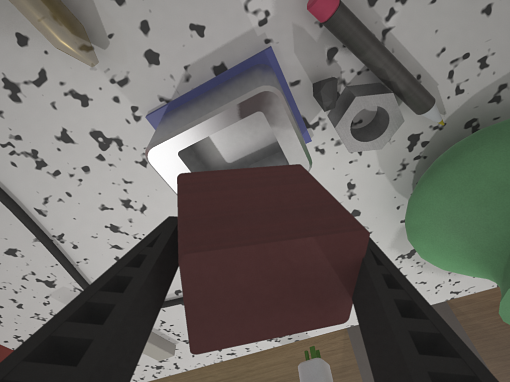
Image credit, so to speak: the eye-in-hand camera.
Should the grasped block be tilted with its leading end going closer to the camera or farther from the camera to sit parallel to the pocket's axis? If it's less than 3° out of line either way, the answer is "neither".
Closer

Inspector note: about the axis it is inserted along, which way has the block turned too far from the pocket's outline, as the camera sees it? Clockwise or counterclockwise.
clockwise

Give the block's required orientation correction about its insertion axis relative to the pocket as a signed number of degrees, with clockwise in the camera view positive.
-29°

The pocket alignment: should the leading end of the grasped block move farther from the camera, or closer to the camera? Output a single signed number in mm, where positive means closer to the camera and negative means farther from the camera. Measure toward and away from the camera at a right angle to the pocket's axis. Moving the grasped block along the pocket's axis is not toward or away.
-3.6

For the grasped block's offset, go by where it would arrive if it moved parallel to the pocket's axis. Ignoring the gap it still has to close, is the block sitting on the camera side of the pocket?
Yes

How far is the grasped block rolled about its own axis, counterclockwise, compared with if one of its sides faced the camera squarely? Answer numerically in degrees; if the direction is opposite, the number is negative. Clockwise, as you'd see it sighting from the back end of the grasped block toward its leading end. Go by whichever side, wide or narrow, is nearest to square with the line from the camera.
-19

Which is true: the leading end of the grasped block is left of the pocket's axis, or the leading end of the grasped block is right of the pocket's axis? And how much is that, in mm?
Right, 3.3 mm

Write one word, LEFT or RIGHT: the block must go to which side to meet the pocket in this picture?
LEFT
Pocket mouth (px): (234, 159)
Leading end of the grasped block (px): (242, 209)
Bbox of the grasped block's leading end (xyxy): [176, 163, 303, 252]
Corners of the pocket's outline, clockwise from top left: (175, 152), (261, 109), (290, 166), (213, 200)
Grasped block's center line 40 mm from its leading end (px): (276, 292)
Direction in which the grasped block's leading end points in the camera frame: [-0.24, -0.45, 0.86]
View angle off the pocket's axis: 31°
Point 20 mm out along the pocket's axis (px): (234, 184)
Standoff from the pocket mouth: 39.8 mm
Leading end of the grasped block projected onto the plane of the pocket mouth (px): (241, 153)
